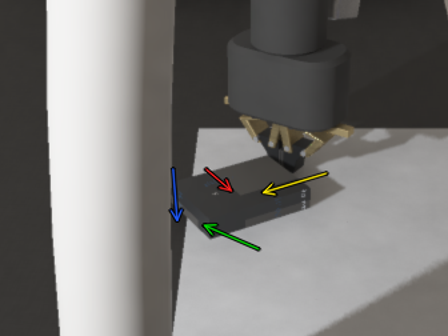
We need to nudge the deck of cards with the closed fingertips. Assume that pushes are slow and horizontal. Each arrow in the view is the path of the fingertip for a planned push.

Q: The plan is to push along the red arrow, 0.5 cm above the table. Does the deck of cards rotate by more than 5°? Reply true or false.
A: false
